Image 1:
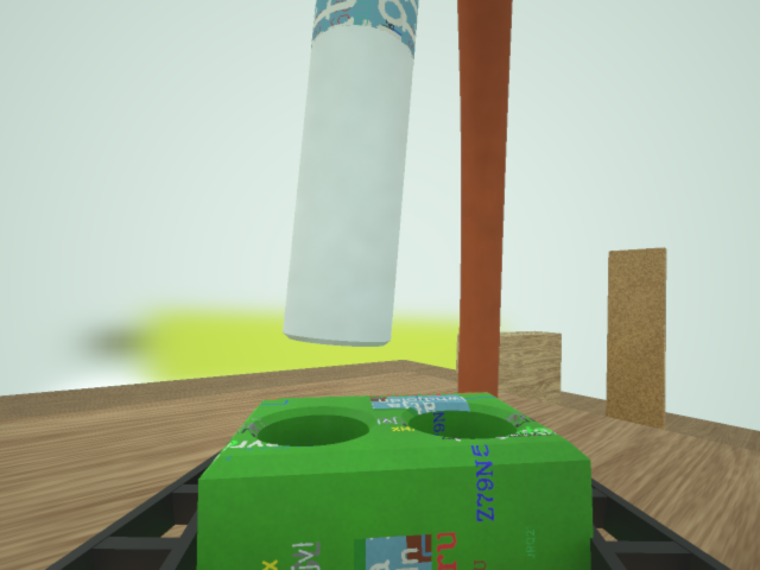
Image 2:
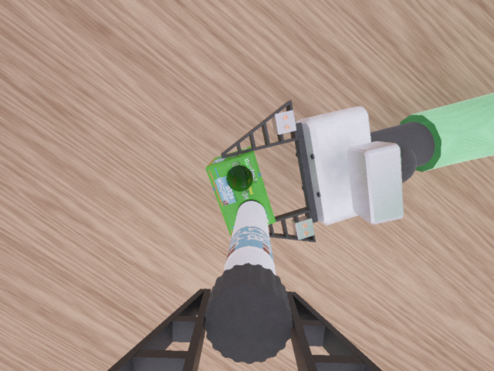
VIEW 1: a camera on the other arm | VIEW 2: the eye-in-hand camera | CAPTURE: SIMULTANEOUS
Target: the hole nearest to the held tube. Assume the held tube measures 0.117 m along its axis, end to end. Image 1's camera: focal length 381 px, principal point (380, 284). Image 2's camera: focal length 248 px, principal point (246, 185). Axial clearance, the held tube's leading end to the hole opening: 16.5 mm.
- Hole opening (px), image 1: (314, 423)
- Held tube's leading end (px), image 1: (337, 340)
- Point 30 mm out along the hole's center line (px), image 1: (315, 273)
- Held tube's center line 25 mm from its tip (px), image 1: (348, 217)
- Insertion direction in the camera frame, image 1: [0.00, 1.00, -0.05]
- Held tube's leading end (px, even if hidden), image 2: (251, 214)
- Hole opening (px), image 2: (251, 212)
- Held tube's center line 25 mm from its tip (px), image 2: (251, 225)
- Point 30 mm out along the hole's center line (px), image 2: (252, 227)
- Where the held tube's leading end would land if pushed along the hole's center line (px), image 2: (250, 207)
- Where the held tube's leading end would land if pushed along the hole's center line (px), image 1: (337, 424)
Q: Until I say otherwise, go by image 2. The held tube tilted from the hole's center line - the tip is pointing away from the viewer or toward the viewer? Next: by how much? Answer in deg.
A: 5 deg away
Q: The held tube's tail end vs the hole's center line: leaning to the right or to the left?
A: Left
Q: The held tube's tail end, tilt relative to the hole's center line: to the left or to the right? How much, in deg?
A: 2 deg left
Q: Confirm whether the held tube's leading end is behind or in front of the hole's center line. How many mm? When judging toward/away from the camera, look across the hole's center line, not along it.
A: 4.6 mm in front
